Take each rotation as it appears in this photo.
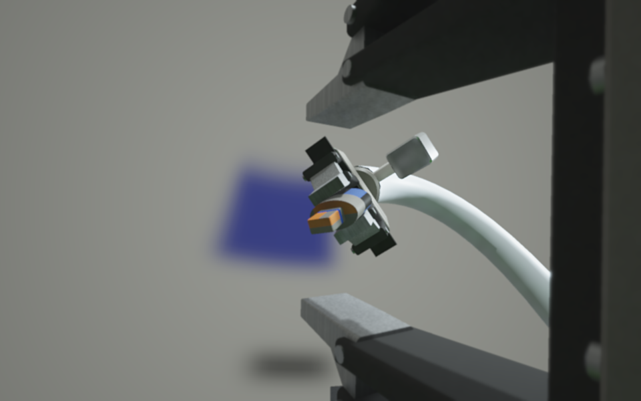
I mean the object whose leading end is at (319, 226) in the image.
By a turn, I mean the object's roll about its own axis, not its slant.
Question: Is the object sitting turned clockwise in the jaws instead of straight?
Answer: Yes
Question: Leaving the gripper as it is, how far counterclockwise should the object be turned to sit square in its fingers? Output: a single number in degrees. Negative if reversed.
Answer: 21
